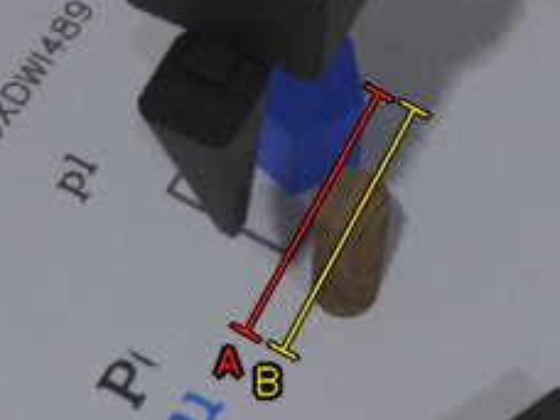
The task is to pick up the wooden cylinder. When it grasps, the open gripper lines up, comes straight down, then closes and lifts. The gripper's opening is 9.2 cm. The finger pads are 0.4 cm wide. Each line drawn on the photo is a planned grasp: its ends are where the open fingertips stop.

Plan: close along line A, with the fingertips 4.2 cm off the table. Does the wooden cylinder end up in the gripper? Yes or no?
No
